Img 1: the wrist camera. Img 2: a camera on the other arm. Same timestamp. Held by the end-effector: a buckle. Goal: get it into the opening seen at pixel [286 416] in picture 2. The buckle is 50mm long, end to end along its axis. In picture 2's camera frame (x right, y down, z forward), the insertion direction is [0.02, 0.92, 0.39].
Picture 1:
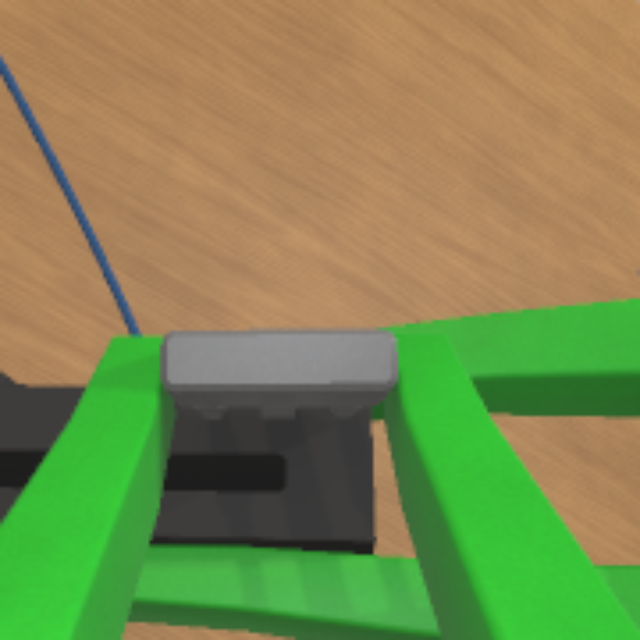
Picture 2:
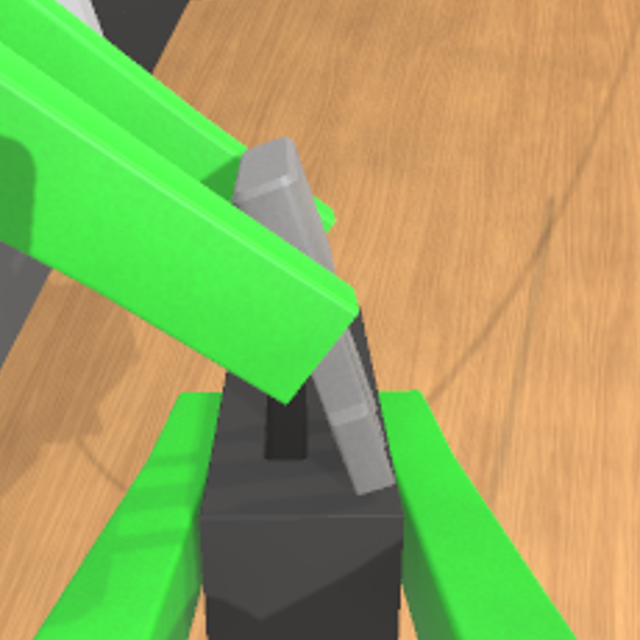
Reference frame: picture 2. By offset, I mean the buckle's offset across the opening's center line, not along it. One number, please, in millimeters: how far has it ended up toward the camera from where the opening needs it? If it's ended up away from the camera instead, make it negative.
+14 mm
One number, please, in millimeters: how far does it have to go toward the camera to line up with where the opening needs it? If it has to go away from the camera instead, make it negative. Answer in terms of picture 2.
-14 mm
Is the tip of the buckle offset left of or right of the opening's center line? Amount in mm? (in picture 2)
right, 14 mm
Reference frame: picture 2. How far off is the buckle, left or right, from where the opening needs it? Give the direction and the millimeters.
14 mm right
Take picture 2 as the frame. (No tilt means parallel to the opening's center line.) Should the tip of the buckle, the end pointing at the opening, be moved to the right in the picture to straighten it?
No
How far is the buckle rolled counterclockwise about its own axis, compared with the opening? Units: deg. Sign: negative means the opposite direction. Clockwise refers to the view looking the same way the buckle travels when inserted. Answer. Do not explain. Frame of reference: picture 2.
1
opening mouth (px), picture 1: (199, 471)
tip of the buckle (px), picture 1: (278, 402)
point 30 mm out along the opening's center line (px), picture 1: (187, 400)
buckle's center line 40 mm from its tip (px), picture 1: (278, 369)
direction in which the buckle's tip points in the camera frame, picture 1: [0.03, 0.22, 0.98]
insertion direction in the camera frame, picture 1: [0.03, 0.52, 0.86]
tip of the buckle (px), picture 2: (366, 445)
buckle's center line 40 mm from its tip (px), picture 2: (285, 222)
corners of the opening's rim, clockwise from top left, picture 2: (268, 379), (306, 379), (308, 460), (262, 460)
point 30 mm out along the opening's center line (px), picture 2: (283, 258)
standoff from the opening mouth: 2 mm
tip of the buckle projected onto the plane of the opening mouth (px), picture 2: (366, 455)
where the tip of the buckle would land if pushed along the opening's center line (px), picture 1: (278, 407)
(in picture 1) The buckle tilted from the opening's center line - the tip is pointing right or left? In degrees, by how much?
right, 2 degrees
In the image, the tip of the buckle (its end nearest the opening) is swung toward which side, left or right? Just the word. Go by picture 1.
right
